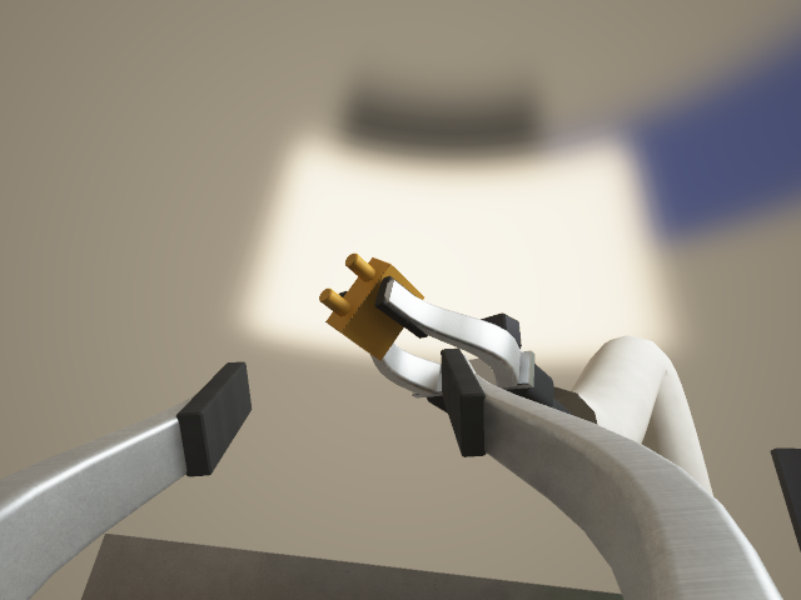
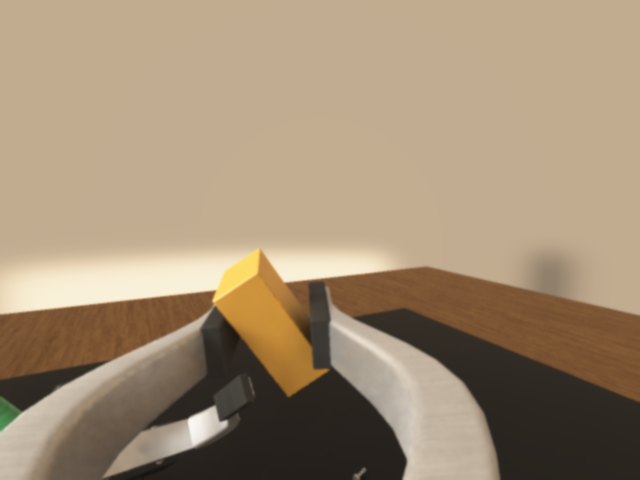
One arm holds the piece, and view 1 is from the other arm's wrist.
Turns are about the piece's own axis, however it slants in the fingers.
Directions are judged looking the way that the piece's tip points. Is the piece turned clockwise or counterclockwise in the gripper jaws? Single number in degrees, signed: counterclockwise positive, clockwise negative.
+29.6
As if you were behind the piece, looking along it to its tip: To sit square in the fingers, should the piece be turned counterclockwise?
no
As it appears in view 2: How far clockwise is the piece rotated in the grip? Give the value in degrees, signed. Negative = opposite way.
-29.6
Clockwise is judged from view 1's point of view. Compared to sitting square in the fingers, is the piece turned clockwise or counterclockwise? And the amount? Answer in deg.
clockwise, 29.6 degrees
